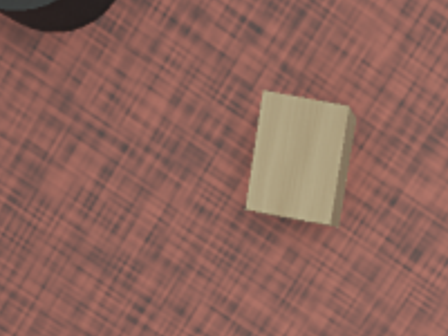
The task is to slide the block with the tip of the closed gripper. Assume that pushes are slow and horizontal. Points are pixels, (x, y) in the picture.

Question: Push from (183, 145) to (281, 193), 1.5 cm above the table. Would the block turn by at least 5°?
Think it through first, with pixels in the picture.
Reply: In the picture, it goes mostly right.
The center of mass is at (303, 162).
The push's line passes below the center of mass.
Pushing right, below the center of mass, turns it counterclockwise.
Answer: Yes.
